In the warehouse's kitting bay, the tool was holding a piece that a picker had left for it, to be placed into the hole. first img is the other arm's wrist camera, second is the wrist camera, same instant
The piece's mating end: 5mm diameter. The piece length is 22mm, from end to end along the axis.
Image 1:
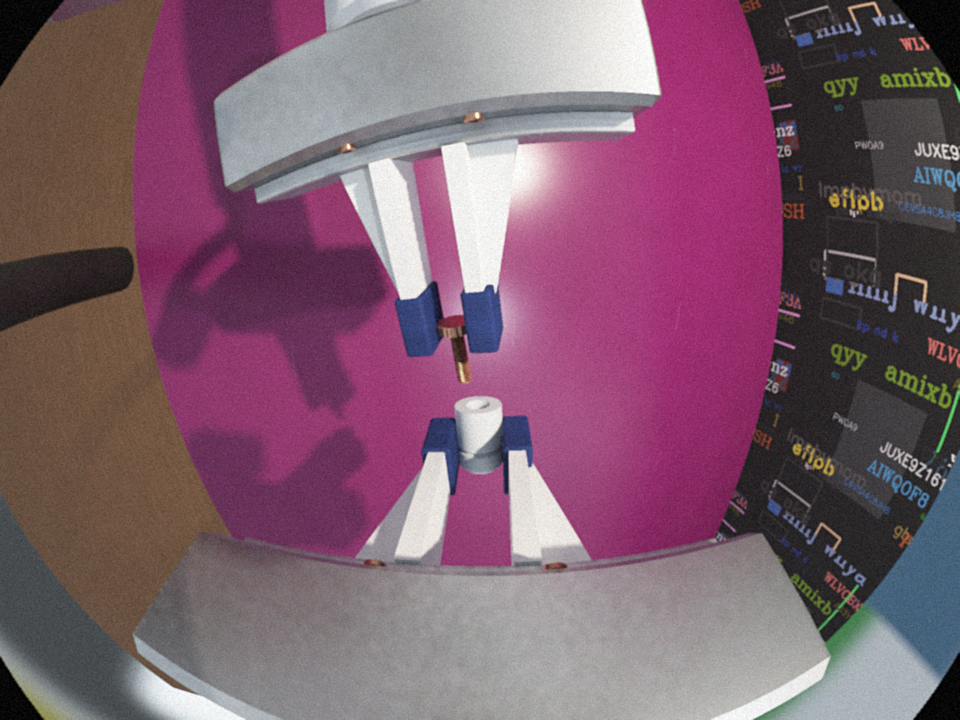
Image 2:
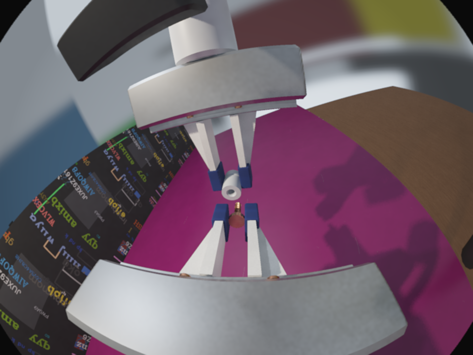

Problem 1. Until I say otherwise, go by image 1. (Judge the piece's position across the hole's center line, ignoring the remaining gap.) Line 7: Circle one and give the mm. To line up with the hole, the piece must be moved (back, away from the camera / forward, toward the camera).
Forward, toward the camera, 8.0 mm
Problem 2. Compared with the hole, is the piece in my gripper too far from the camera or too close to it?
It's too far from the camera.
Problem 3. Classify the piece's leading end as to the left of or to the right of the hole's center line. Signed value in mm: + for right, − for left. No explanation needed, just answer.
-4.0
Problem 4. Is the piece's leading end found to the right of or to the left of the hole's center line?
Left
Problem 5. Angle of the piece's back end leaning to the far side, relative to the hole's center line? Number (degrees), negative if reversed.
-12
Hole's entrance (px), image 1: (478, 404)
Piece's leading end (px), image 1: (464, 380)
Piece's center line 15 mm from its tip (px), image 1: (458, 341)
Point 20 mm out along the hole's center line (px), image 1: (474, 346)
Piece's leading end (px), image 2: (238, 204)
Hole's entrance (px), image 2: (231, 193)
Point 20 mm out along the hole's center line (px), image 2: (228, 211)
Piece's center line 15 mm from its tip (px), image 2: (237, 215)
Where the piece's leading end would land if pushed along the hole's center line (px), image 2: (238, 199)
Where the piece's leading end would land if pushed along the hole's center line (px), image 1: (466, 396)
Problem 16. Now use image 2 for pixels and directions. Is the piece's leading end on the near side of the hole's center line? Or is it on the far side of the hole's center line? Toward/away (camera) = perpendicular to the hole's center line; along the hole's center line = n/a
Far side
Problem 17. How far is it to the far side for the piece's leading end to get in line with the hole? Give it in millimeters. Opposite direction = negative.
-6.0
